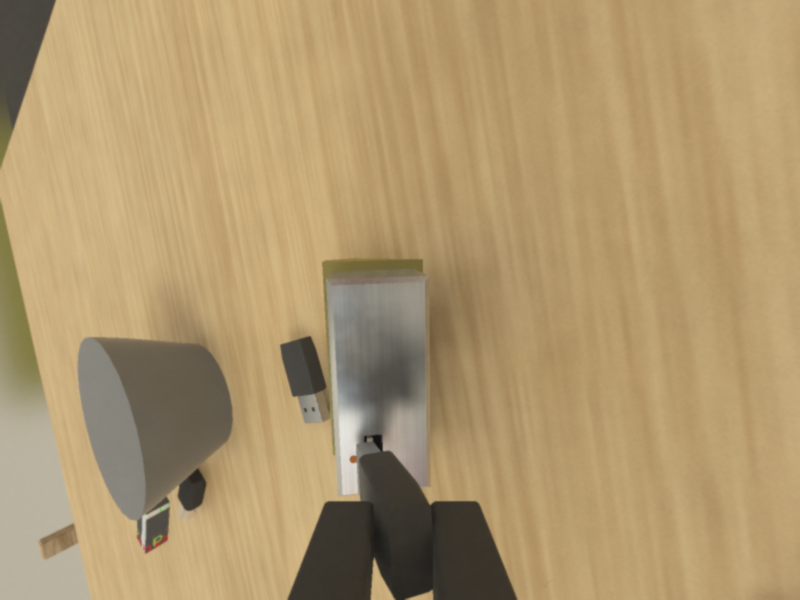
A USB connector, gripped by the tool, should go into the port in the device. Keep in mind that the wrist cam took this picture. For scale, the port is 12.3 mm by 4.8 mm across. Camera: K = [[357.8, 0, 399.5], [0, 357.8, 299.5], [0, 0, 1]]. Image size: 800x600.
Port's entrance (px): [373, 457]
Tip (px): [365, 466]
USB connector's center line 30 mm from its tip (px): [403, 534]
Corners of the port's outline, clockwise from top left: [363, 435], [382, 434], [383, 477], [365, 479]
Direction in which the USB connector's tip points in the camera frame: [-0.30, 0.07, 0.95]
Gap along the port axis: 3 mm
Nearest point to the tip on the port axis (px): [374, 464]
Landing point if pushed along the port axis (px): [365, 459]
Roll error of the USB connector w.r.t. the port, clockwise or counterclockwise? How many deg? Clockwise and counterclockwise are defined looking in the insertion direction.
Clockwise, 1 deg
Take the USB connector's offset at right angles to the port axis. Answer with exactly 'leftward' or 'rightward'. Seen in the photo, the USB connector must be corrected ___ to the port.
rightward
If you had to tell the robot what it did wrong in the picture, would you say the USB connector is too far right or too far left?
I'd say it's too far left.
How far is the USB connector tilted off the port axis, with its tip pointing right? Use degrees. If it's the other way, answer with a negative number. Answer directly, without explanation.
-11
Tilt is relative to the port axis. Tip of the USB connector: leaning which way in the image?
Left
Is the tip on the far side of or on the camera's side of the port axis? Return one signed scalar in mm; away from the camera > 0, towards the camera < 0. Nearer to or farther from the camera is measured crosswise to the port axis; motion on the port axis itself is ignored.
0
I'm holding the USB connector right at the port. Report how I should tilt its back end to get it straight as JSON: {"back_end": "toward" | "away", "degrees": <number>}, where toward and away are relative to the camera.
{"back_end": "away", "degrees": 12}
